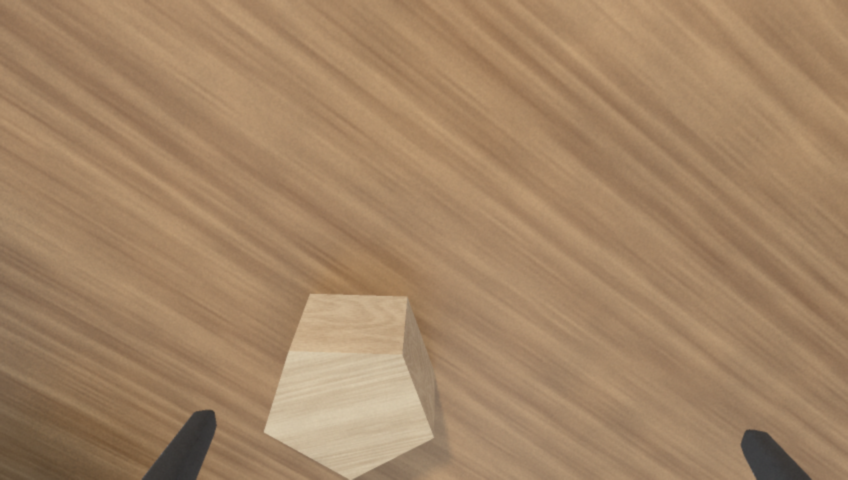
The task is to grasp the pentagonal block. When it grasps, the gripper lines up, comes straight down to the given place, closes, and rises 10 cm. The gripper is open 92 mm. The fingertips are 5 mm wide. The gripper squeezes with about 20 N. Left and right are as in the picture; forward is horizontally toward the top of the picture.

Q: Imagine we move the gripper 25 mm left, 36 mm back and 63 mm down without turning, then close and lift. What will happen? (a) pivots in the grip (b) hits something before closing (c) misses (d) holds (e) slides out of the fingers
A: d

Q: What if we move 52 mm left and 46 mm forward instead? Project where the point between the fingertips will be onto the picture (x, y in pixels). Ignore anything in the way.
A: [131, 178]
